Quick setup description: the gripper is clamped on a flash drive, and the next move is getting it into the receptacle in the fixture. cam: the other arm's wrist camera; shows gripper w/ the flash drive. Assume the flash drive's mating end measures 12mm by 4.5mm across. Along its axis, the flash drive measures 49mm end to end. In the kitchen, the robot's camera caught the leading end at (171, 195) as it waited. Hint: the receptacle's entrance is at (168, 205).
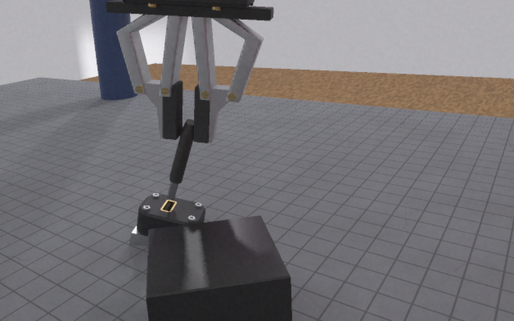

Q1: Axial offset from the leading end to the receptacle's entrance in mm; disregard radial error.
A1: 6.4 mm
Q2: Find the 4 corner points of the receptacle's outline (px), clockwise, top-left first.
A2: (168, 200), (175, 202), (169, 211), (161, 209)
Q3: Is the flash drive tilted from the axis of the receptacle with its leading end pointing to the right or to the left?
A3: left
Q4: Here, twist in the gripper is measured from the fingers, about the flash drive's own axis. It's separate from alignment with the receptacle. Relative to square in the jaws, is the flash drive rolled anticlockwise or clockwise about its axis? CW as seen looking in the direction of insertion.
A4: anticlockwise
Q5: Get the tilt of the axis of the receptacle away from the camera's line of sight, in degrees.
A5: 60.7°
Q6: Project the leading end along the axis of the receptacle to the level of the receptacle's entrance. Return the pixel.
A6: (169, 204)
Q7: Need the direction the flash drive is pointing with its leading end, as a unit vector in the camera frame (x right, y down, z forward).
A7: [-0.27, 0.92, 0.28]
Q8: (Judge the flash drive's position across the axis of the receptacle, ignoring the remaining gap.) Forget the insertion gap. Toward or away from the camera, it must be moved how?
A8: Toward the camera
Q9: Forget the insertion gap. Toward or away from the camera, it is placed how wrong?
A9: Too far away from the camera
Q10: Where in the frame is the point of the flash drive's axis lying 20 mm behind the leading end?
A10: (178, 166)
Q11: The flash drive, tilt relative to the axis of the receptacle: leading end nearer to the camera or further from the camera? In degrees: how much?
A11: further, 0.6°
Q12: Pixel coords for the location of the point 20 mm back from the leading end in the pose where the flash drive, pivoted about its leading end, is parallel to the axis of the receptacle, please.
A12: (174, 165)
